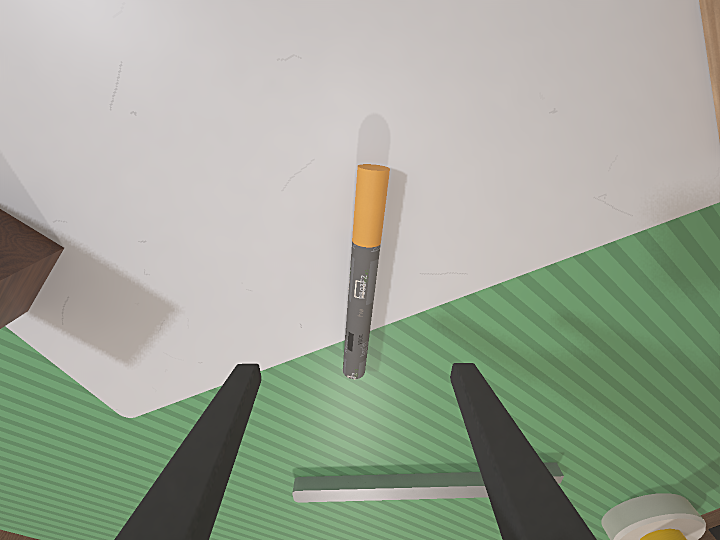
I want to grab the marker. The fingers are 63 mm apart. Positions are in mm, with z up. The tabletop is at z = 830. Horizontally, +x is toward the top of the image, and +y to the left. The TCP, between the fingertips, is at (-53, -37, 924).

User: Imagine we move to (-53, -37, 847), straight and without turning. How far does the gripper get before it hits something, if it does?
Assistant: All the way

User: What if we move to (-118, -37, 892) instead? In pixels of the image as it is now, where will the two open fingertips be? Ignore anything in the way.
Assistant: (296, 414) and (417, 413)

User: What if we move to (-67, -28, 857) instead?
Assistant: (281, 294) and (398, 293)
